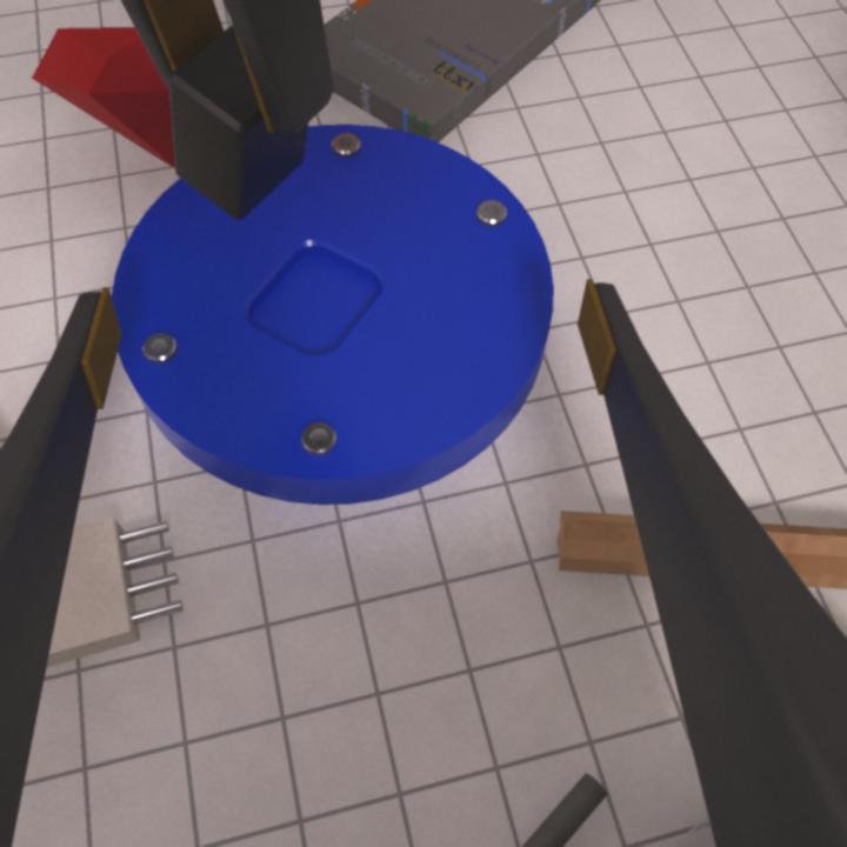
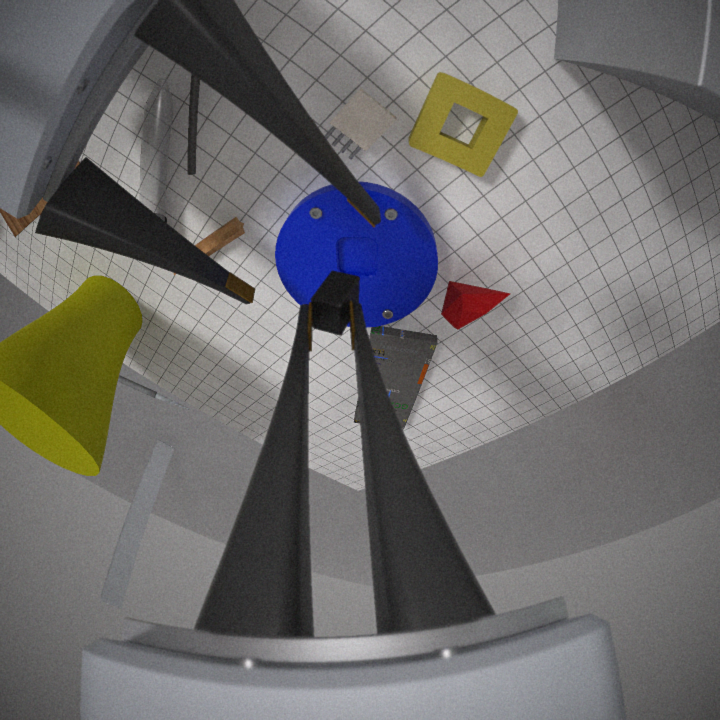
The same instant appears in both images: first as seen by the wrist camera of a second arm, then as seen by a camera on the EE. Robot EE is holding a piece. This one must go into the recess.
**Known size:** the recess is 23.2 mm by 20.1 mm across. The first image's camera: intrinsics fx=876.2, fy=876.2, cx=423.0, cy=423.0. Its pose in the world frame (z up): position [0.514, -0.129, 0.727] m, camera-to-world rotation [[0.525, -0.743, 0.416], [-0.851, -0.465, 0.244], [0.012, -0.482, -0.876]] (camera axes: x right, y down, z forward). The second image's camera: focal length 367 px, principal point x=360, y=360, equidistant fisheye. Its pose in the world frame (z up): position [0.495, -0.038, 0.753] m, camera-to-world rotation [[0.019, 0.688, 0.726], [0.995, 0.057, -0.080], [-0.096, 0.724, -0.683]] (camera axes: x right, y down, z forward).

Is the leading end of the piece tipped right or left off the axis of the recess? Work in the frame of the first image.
left

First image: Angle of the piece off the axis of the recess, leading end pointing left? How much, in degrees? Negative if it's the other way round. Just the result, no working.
10

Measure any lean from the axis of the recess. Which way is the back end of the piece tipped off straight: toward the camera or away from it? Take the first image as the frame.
The back end is tipped toward the camera.

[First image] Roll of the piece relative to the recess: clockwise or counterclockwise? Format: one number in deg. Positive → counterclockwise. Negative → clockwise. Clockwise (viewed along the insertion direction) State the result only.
-3

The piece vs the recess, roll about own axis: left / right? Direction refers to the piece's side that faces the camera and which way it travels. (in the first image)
left

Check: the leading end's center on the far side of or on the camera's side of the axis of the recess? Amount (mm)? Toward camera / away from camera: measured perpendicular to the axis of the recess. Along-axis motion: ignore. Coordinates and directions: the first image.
8.0 mm to the camera's side

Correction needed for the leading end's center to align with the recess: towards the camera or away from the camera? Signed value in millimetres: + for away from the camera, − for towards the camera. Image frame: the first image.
8.0

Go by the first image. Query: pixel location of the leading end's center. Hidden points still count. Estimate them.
x=240, y=168

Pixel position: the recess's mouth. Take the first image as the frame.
x=314, y=295

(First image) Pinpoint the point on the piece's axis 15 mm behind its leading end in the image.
x=243, y=98

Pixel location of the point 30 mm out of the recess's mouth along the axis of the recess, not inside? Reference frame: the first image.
x=297, y=185

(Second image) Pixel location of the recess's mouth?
x=356, y=257

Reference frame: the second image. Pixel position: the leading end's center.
x=345, y=287

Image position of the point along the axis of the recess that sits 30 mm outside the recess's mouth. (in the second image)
x=350, y=291

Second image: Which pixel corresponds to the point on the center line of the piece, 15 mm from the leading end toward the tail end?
x=331, y=309

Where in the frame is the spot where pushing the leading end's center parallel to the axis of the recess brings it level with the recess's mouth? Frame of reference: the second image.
x=356, y=238

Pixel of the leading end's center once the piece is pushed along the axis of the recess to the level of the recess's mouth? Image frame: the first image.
x=279, y=336

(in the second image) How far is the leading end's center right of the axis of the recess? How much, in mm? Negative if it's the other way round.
-2.2

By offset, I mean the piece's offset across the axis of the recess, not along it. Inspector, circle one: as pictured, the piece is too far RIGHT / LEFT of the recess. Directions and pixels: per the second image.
Left
